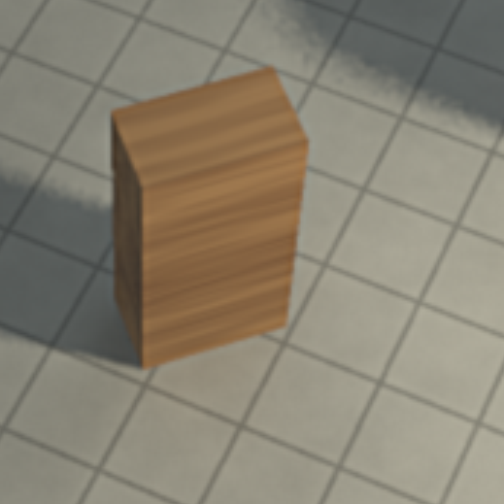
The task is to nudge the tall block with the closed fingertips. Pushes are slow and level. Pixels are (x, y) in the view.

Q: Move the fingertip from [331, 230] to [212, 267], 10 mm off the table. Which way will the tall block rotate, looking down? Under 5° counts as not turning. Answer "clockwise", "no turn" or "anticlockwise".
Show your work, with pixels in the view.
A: In the view, it goes mostly left.
The center of mass is at [204, 226]. Projected to the push's height, it's at [200, 298].
The push's line passes above the center of mass.
Pushing left, above the center of mass, turns it counterclockwise.
Answer: anticlockwise
